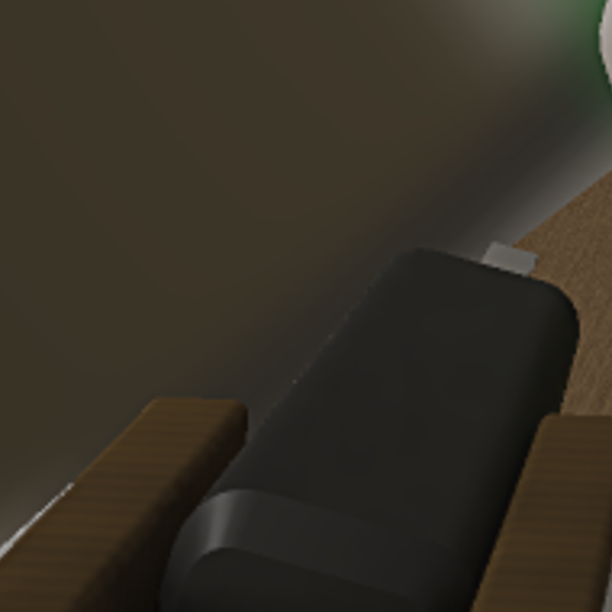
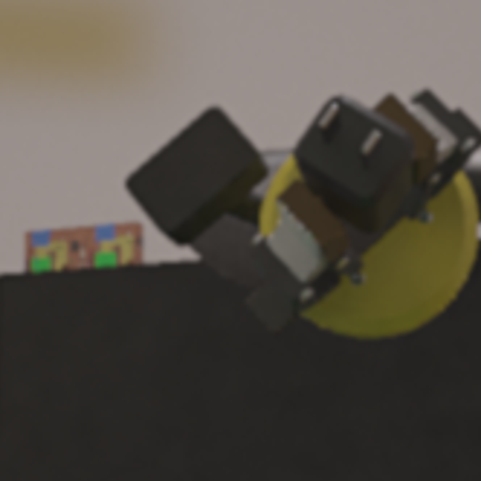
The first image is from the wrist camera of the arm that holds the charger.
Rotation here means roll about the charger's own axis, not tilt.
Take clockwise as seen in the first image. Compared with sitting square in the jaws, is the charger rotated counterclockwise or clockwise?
clockwise
